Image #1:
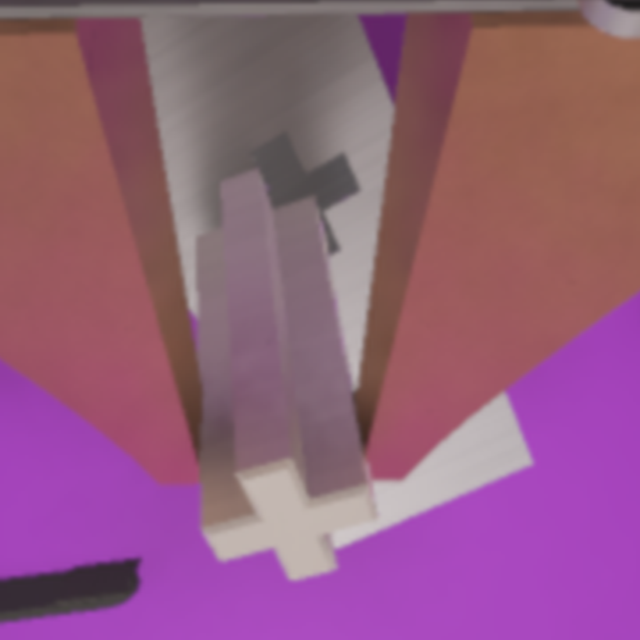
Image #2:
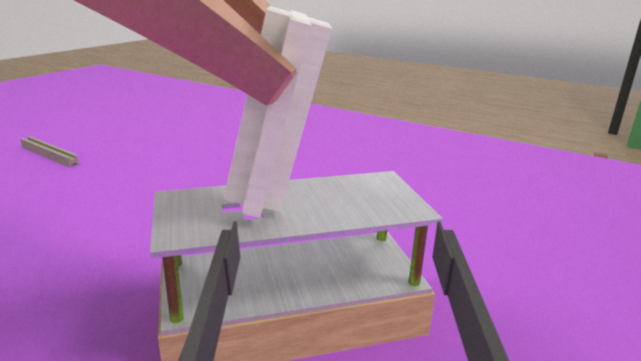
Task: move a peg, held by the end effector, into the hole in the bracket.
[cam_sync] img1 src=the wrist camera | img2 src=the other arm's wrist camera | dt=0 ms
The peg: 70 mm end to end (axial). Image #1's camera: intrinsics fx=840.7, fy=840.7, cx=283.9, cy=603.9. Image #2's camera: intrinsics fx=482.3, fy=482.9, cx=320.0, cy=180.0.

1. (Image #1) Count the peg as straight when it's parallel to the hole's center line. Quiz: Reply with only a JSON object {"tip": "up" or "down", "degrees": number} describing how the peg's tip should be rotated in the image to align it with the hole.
{"tip": "down", "degrees": 14}
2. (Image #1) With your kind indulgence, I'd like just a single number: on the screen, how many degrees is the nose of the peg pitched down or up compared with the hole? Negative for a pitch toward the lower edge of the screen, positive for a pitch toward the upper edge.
+14°
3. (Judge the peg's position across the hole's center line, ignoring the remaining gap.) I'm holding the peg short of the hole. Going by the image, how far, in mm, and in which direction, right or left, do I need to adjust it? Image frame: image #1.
7 mm, right
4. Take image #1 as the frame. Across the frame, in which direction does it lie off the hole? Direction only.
left
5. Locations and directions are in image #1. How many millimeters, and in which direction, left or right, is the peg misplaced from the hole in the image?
7 mm, left
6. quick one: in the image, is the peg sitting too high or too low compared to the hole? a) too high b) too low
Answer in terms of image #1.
b
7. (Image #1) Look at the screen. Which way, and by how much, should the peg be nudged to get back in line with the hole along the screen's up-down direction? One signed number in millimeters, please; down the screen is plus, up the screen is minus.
-3 mm
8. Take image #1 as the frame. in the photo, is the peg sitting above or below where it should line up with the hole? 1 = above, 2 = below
2
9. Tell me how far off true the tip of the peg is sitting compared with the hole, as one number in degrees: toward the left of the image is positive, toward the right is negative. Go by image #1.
4°
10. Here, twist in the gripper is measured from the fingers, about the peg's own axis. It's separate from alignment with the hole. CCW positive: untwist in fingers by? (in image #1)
-17°
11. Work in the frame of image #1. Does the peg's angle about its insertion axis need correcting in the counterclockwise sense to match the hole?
Yes.
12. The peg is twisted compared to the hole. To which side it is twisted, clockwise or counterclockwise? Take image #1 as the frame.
Clockwise
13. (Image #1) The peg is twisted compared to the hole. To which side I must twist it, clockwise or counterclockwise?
Counterclockwise
